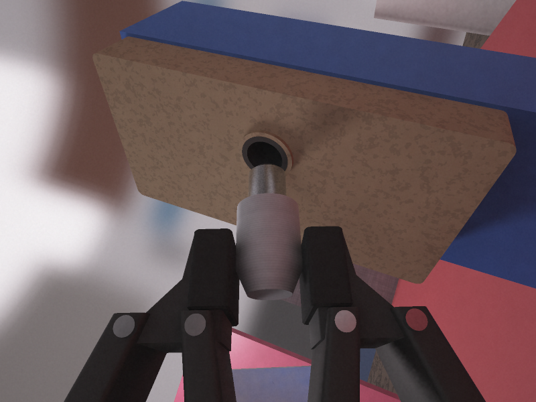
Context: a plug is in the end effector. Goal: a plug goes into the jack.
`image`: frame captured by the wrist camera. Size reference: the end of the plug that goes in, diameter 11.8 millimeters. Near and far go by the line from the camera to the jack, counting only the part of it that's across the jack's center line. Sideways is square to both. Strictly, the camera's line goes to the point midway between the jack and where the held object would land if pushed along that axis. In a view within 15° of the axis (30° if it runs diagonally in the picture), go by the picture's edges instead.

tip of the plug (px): [266, 170]
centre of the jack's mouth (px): [264, 157]
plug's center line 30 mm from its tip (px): [268, 259]
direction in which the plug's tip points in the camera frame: [-0.02, -0.87, 0.49]
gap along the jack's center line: 3 mm
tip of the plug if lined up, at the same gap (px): [260, 164]
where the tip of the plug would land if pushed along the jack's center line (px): [270, 164]
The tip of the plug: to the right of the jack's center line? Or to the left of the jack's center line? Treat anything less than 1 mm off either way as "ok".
right
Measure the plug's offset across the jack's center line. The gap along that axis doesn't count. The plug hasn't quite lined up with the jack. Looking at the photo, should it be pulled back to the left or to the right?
It should be pulled back to the left.
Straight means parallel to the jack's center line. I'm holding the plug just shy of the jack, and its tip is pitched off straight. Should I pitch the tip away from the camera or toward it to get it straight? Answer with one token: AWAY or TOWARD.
AWAY
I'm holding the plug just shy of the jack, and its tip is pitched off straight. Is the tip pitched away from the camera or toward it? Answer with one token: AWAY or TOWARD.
TOWARD
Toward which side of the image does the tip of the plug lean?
Left
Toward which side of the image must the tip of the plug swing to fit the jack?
Right
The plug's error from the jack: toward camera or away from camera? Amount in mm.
Away from camera, 1 mm.
